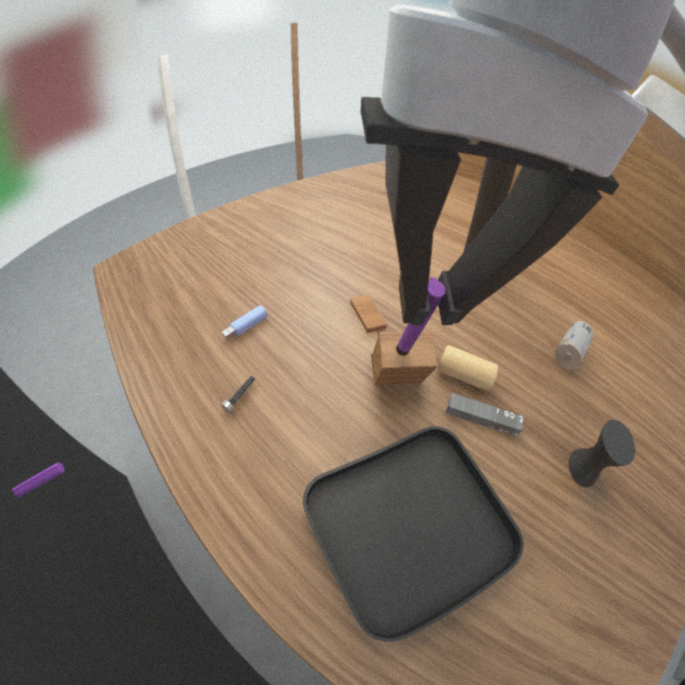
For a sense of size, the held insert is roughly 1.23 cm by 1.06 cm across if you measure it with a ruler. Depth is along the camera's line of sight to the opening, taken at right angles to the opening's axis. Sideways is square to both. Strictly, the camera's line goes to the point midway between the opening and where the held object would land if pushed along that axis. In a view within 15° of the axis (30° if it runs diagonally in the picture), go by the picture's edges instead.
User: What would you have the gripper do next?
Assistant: It's lined up and straight, so slide it straight in.
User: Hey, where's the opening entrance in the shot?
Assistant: [403, 349]
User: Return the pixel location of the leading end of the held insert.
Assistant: [404, 345]
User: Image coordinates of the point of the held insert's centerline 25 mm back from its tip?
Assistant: [412, 331]
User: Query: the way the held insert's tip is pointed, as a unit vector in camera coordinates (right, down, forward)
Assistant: [-0.01, 0.39, 0.92]
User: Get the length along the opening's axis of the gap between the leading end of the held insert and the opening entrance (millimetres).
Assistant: 6.9
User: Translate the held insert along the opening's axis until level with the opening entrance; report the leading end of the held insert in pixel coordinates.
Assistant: [403, 349]
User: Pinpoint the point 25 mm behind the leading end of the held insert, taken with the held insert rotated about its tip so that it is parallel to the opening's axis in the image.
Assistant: [412, 331]
